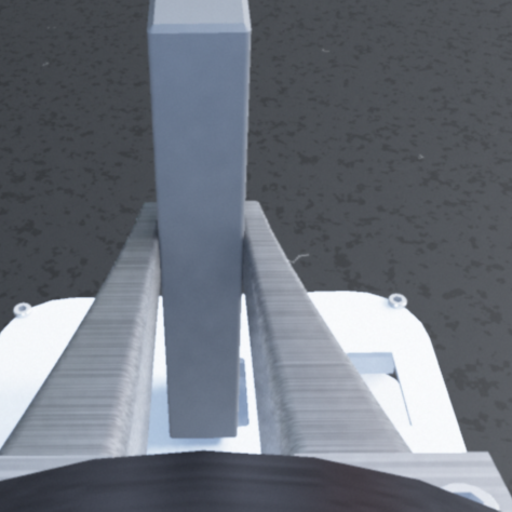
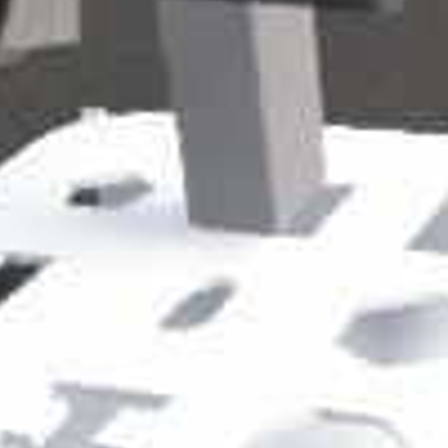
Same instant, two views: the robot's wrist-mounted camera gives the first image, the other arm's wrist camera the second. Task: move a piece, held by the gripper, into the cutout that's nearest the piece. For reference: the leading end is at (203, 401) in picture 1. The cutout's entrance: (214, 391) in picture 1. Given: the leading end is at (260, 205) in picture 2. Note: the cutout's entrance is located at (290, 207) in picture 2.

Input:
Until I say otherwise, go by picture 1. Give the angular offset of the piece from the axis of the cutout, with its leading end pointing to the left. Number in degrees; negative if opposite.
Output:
1
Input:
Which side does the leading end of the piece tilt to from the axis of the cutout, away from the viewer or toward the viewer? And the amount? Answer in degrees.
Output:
4° away
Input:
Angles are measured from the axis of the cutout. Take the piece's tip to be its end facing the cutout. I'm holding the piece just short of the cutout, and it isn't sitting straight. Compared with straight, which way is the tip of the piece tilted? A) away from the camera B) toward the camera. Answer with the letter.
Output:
A
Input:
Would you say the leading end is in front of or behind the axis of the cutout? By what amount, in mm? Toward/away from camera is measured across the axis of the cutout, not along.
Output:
5.1 mm in front
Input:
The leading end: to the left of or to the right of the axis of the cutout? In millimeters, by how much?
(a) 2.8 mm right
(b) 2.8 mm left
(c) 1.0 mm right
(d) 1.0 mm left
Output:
b
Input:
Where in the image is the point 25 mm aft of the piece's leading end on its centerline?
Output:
(202, 327)
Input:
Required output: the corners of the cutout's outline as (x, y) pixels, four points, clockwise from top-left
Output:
(182, 358), (245, 357), (249, 426), (181, 428)
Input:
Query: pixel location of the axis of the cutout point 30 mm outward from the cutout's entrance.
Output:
(211, 296)
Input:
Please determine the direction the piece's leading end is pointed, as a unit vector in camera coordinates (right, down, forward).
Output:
[0.02, 0.78, 0.63]
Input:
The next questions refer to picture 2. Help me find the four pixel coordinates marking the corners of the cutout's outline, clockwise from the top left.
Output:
(217, 230), (272, 177), (360, 185), (310, 239)
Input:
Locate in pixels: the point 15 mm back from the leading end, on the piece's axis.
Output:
(249, 114)
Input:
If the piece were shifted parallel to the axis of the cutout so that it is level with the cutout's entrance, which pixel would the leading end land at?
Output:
(262, 218)
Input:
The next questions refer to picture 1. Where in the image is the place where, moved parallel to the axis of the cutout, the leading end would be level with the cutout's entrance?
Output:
(203, 408)
